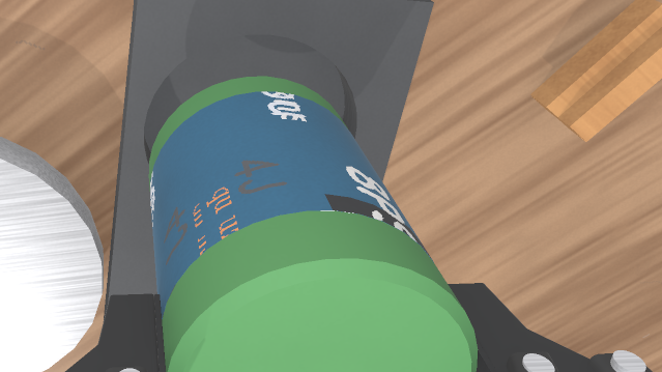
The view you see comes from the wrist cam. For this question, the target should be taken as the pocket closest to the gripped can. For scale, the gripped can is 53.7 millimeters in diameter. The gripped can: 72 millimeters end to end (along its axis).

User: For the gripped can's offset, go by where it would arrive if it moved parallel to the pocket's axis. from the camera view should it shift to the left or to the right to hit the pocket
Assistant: to the right
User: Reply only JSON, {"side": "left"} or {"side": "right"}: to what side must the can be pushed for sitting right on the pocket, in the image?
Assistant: {"side": "right"}
